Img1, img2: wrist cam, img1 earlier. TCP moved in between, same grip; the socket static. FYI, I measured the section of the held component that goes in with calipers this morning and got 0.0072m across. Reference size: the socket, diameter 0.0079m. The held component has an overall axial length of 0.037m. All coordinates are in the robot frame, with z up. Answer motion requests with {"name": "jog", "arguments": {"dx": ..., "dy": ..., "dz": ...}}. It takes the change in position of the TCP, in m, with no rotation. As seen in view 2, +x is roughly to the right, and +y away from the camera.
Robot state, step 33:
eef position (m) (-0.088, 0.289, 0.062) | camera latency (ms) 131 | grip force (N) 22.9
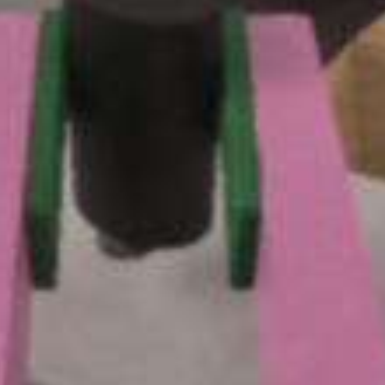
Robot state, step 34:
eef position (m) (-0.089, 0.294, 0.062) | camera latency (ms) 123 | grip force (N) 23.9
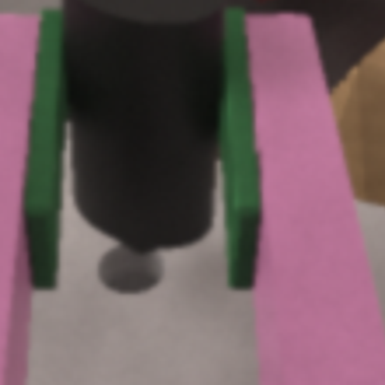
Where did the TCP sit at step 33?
(-0.088, 0.289, 0.062)
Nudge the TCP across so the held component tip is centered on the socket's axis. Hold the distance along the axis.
{"name": "jog", "arguments": {"dx": -0.002, "dy": 0.000, "dz": 0.000}}
